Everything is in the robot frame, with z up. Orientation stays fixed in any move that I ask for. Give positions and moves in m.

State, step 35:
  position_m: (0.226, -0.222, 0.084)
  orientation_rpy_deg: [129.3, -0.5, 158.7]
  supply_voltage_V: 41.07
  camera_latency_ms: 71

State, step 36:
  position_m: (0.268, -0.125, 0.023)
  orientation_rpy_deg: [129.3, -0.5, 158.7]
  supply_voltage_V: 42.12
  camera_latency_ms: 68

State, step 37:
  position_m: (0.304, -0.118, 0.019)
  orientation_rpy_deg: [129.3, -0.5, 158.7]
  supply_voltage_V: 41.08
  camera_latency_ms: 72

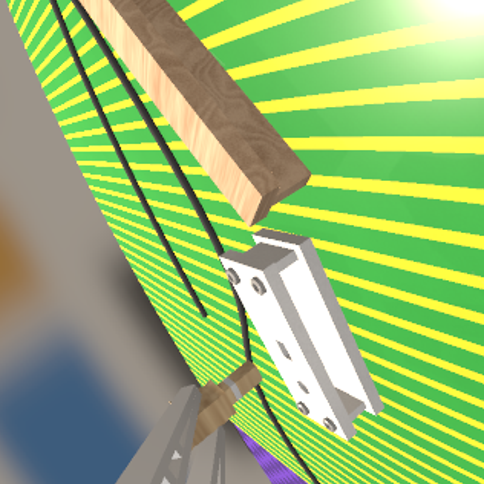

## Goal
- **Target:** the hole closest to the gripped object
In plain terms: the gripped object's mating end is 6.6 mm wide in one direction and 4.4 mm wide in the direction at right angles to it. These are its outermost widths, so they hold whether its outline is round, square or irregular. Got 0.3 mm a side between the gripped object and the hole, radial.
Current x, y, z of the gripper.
(0.304, -0.118, 0.019)
